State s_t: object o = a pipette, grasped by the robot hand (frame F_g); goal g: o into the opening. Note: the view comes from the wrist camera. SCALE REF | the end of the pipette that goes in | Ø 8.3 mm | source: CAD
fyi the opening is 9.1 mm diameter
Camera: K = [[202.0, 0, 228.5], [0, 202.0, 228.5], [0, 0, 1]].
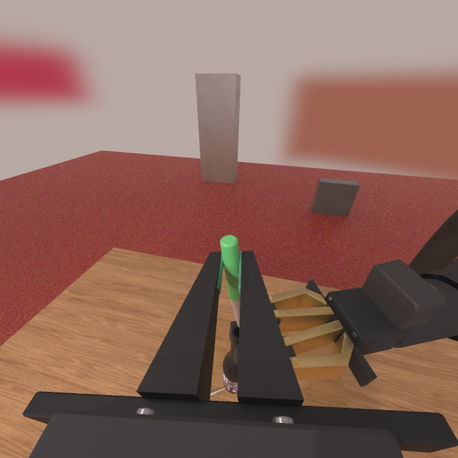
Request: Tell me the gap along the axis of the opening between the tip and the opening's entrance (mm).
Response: 10.4 mm
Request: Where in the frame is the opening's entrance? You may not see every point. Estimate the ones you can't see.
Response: (239, 332)
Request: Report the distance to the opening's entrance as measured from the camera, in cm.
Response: 18.1 cm
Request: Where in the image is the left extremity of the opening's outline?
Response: (234, 331)
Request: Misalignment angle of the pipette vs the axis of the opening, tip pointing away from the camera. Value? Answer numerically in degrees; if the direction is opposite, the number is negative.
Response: 1
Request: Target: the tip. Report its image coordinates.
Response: (239, 326)
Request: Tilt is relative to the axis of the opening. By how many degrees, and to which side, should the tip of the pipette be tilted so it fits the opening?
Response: 6° to the left
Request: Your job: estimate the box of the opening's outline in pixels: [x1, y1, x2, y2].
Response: [234, 326, 245, 337]
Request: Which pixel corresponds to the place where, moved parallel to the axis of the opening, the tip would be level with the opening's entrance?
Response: (238, 332)
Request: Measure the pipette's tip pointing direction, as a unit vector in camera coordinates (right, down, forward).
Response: [0.09, 0.79, 0.60]
